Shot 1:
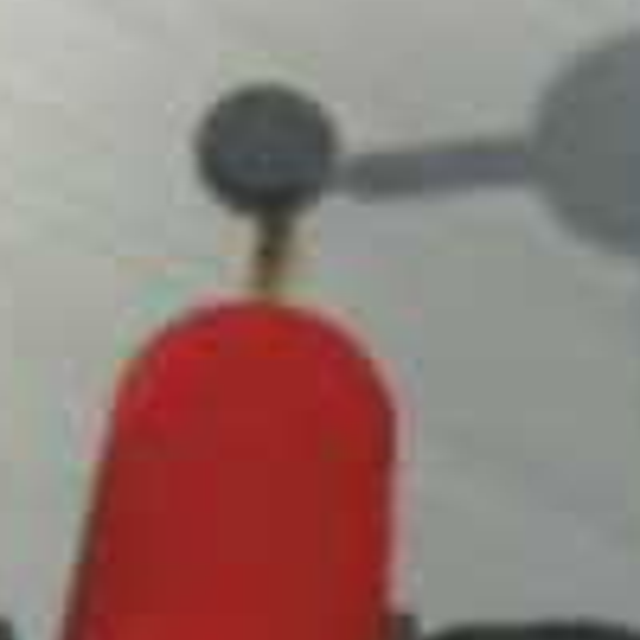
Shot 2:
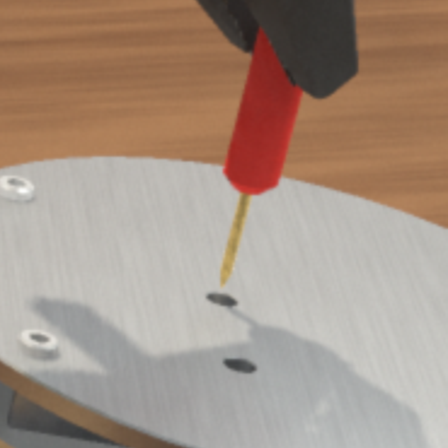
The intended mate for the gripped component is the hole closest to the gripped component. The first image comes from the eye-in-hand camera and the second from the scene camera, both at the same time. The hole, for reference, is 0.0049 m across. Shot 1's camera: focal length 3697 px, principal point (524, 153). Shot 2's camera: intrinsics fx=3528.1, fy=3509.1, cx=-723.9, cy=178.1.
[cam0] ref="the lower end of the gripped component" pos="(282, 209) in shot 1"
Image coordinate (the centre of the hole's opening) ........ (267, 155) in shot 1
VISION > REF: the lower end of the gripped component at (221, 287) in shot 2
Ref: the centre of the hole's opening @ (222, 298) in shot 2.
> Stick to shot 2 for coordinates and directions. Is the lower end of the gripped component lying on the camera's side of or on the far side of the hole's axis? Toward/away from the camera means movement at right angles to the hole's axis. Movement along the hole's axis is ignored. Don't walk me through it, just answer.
Camera's side
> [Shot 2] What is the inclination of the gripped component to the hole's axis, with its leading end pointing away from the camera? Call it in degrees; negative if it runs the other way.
0.0
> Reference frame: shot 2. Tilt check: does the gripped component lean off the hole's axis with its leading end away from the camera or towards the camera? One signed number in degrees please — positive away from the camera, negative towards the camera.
0.0
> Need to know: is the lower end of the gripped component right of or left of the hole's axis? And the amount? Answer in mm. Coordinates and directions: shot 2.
0.5 mm left
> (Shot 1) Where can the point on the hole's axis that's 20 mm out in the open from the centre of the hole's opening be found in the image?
(234, 375)
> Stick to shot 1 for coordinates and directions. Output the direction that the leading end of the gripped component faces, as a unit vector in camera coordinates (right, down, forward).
[-0.02, -0.33, 0.94]
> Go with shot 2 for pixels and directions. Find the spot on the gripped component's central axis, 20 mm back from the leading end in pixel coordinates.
(251, 173)
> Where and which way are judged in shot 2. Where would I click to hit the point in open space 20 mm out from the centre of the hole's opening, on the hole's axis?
(252, 184)
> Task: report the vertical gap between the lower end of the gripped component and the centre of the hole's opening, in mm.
2.3
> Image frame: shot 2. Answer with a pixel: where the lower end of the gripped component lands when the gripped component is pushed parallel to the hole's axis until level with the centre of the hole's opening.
(218, 300)
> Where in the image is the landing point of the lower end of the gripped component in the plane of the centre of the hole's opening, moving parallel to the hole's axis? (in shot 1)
(285, 186)
